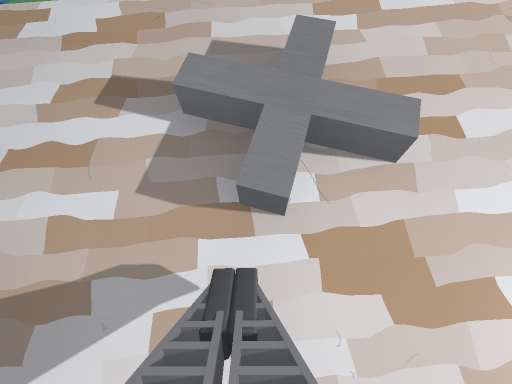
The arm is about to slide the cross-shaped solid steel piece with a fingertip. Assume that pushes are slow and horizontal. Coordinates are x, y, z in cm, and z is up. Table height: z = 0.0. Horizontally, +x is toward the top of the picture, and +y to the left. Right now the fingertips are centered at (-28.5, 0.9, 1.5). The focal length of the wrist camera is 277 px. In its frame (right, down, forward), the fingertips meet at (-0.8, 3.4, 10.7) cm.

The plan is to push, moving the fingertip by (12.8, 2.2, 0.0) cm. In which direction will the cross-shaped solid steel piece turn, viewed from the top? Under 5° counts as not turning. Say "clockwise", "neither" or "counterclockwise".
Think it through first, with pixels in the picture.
The push goes from (236, 280) to (204, 46).
In the picture, it goes mostly up.
The center of mass is at (291, 107). Projected to the push's height, it's at (291, 102).
The push's line passes left of the center of mass.
Pushing up, left of the center of mass, turns it clockwise.
Answer: clockwise
